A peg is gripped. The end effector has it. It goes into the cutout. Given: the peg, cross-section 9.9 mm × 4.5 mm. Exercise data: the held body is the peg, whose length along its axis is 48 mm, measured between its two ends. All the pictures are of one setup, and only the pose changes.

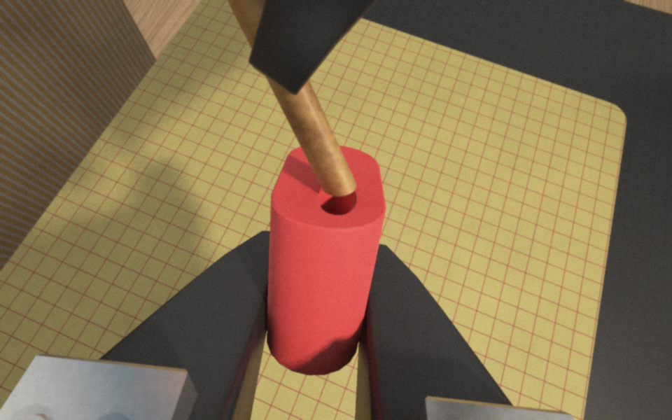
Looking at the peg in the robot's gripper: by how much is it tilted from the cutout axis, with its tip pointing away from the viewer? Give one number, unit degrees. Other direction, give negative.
-2
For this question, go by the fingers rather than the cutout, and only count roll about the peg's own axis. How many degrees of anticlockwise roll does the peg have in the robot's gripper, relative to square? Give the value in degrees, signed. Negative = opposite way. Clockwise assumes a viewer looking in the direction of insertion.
26
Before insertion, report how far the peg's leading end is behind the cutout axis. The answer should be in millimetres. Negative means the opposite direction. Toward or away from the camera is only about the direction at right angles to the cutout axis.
0.1
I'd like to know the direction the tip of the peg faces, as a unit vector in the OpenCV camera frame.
[0.41, 0.82, 0.40]

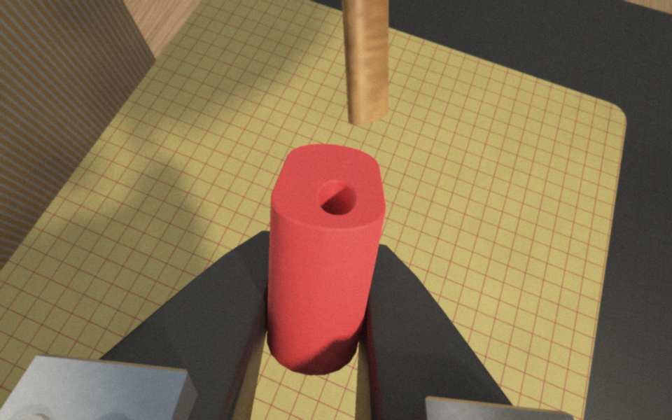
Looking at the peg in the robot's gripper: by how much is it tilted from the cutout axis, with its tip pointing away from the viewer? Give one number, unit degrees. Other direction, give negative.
-2
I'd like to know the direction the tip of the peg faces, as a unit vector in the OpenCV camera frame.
[0.07, 0.89, 0.45]

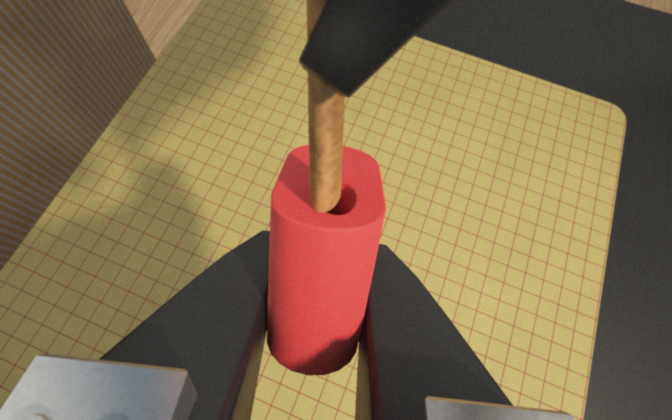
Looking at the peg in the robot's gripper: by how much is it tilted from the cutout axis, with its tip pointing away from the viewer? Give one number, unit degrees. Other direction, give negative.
5
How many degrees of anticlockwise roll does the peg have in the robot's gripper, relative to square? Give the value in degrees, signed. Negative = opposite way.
-4
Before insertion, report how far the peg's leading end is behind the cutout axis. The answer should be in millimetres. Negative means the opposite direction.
-0.8
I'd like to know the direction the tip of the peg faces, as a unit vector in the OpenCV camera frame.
[-0.02, 0.82, 0.57]
